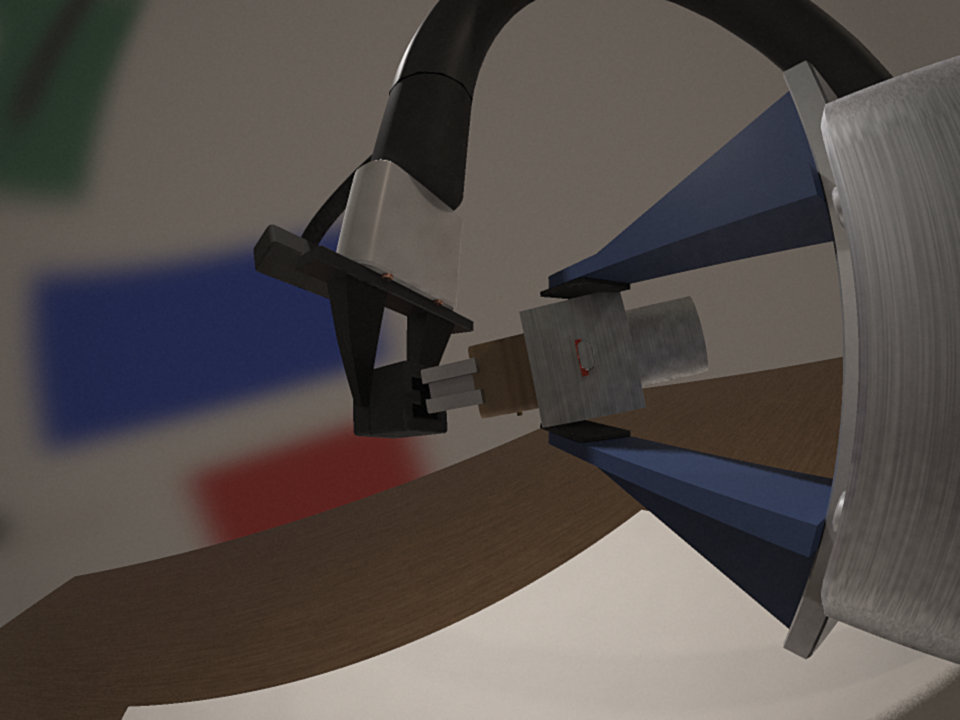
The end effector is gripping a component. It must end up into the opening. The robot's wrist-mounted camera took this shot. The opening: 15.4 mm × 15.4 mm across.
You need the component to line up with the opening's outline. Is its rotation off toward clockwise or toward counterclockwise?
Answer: It's off toward counterclockwise.
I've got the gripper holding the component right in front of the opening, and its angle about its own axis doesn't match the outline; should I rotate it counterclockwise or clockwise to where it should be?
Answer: Rotate it 11° clockwise.
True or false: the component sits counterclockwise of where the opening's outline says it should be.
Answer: True.
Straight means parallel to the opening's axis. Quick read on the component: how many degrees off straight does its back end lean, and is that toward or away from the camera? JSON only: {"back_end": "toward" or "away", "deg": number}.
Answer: {"back_end": "away", "deg": 11}
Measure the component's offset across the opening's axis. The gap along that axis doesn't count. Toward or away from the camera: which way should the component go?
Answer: Away from the camera
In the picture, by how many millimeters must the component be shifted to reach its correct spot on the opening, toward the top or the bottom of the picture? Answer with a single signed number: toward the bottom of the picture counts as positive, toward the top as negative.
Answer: +2.2 mm
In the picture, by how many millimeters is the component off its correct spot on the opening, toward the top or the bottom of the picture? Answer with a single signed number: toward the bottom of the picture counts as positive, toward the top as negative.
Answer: -2.2 mm
